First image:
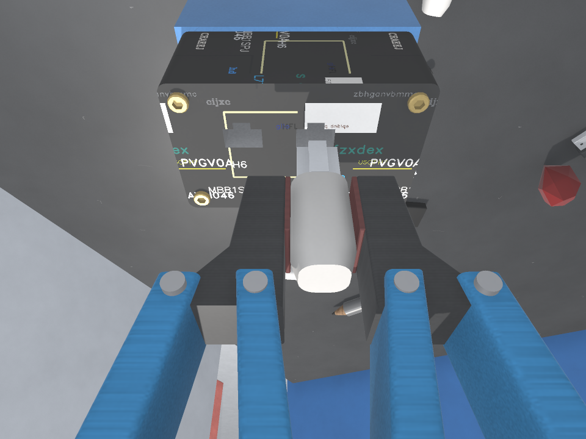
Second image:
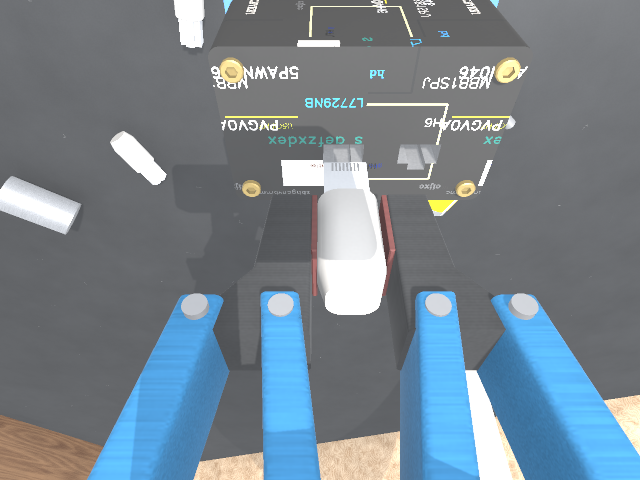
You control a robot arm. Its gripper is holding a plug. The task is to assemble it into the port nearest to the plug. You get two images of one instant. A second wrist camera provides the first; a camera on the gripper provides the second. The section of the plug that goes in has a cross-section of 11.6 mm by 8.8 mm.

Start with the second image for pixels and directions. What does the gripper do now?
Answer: It's lined up and straight, so push it straight in.
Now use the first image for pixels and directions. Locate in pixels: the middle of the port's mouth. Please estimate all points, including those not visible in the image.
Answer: (315, 138)
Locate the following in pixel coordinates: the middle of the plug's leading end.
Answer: (316, 155)
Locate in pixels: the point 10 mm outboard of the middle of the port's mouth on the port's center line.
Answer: (316, 159)
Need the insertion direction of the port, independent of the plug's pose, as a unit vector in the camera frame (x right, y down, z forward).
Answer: [0.00, -0.74, 0.67]
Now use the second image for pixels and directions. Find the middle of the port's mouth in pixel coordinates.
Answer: (343, 154)
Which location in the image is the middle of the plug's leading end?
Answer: (344, 171)
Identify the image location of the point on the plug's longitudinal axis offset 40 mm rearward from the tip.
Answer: (352, 288)
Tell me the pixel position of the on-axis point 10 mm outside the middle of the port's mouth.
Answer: (344, 175)
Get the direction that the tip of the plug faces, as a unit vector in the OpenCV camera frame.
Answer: [0.00, -0.74, 0.67]
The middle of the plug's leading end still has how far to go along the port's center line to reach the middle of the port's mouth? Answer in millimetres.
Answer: 8 mm
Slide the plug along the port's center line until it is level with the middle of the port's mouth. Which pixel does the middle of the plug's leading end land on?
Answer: (343, 154)
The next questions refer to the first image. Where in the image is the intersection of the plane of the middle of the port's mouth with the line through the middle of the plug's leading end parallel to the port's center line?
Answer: (315, 138)
